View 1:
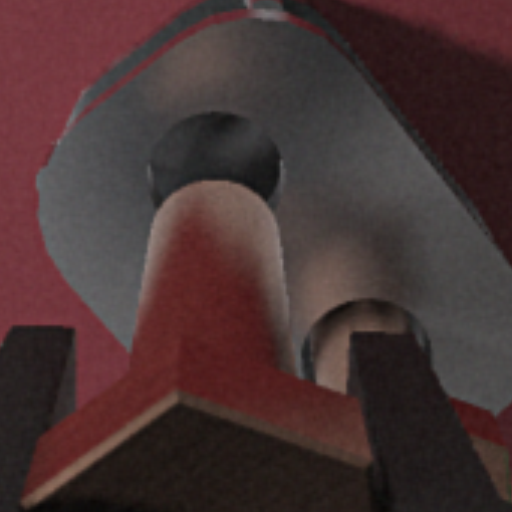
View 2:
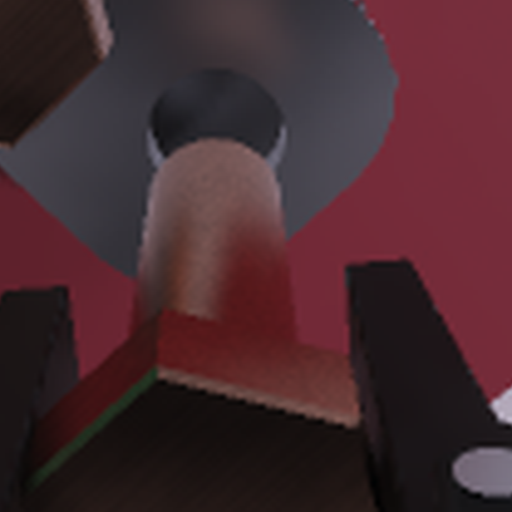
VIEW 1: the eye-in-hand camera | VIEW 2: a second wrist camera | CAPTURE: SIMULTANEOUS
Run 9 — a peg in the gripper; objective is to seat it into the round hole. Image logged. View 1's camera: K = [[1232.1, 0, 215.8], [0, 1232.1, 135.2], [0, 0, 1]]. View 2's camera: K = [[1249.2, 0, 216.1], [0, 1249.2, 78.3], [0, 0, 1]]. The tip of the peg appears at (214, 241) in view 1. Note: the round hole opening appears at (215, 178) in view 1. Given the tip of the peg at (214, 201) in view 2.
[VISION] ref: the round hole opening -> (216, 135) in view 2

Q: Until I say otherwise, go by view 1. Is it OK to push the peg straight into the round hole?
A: Yes. It's lined up and straight, so slide it straight in.
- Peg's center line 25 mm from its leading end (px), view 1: (212, 335)
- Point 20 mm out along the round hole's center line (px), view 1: (214, 229)
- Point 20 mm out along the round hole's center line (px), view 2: (215, 189)
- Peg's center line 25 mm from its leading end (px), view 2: (213, 298)
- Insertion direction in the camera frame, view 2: [0.00, -0.27, 0.96]
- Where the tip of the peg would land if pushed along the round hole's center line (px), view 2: (216, 135)
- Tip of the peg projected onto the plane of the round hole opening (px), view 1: (215, 178)
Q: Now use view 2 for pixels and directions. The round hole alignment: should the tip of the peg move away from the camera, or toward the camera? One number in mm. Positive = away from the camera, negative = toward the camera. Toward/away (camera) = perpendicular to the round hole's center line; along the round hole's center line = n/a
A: 0.1
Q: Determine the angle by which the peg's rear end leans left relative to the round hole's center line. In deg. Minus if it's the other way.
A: 0
